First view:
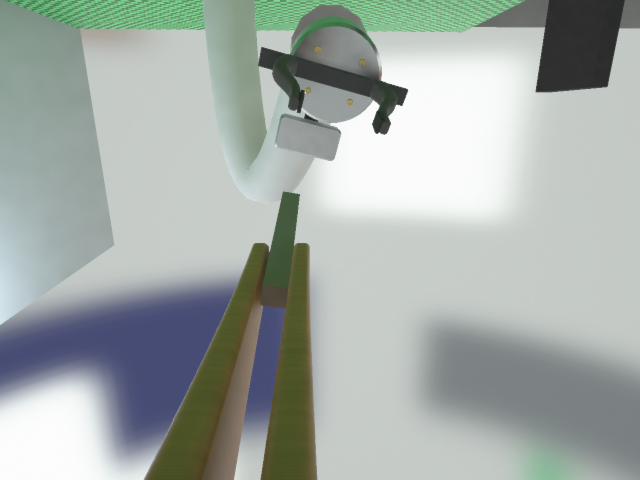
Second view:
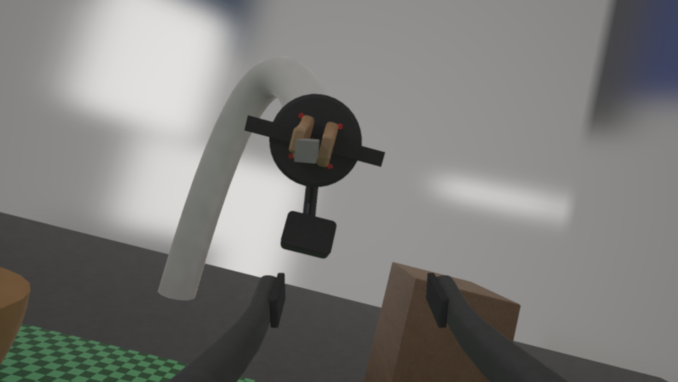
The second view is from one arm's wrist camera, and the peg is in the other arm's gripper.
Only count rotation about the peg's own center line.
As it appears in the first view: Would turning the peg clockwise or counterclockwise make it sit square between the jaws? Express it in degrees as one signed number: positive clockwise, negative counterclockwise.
-10
